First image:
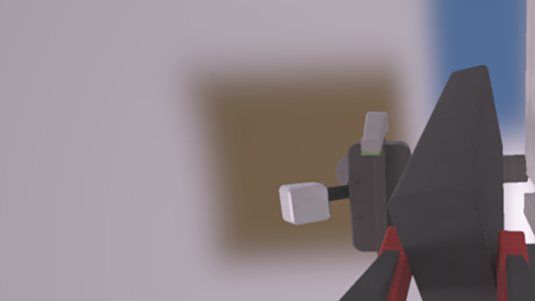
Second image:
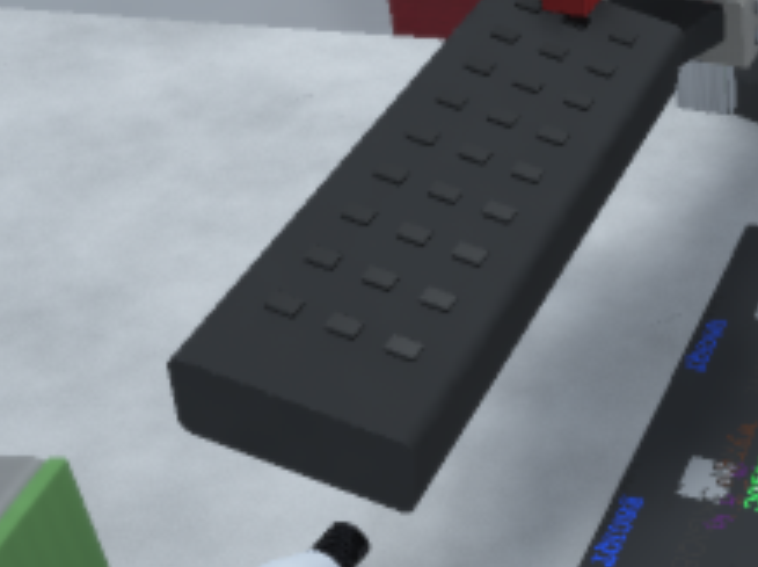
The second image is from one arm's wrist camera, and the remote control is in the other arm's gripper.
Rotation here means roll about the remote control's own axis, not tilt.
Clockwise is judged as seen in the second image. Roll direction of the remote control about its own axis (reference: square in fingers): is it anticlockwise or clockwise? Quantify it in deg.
clockwise, 14 degrees
